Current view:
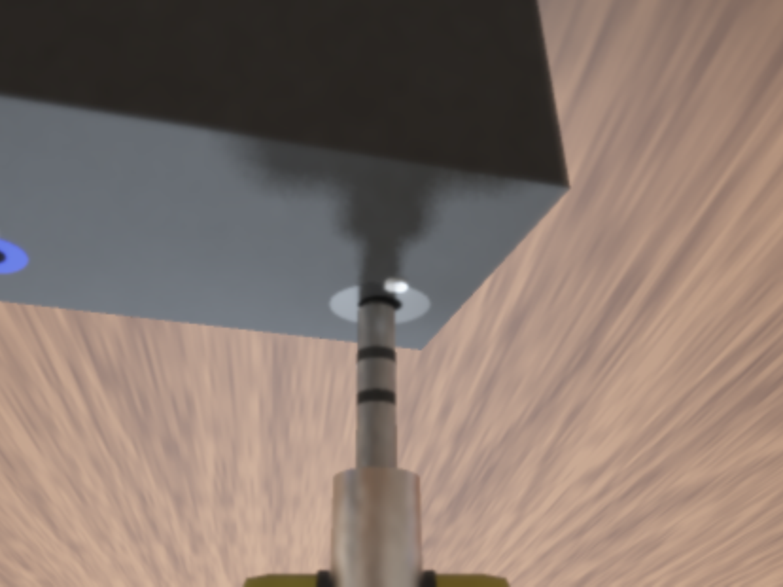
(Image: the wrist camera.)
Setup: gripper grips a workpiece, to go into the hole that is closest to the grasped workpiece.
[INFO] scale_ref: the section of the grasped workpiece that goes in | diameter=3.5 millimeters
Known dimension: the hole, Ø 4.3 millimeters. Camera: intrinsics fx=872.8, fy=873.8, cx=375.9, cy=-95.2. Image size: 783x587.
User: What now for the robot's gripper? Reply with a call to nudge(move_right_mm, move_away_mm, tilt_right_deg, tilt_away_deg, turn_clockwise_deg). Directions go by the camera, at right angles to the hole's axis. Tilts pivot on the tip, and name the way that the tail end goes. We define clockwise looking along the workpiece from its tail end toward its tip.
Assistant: nudge(0.3, 0.0, 0, 0, 0)
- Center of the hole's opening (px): (379, 304)
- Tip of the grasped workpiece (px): (376, 305)
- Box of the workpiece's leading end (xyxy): [363, 300, 389, 310]
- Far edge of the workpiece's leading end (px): (376, 310)
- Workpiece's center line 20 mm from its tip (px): (376, 568)
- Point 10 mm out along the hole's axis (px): (380, 422)
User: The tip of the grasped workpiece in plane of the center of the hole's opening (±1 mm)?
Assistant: Yes
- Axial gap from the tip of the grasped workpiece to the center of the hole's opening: 0.2 mm
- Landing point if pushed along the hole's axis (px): (376, 304)
